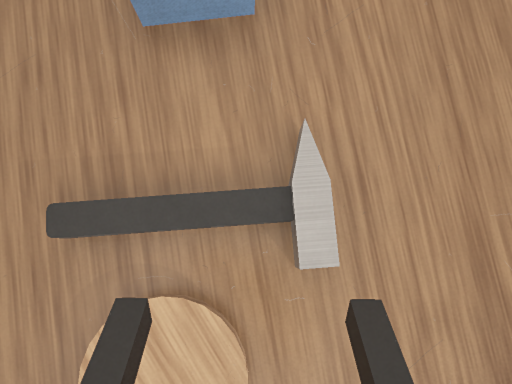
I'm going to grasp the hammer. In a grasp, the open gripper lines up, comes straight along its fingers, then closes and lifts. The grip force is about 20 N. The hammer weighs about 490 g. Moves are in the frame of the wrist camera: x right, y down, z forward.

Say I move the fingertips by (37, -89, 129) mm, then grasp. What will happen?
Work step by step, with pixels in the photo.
Open fingertips: (255, 124) and (353, 125)
Their height above the table: 20 mm
Way in: clear.
The fingers overlap it by 13 mm from their tips.
Width at the pads: 8 mm
Once gripped, the pads press on it about 20° from head-on.
Weight: about 490 g
Center of mass: (296, 208)
That's more twist than the pads can resist.
Answer: It swings in the fingers, since they grip too far from its center of mass.

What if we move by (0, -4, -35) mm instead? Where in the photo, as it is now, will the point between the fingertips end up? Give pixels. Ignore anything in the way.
(246, 331)

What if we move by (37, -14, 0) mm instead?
(352, 268)
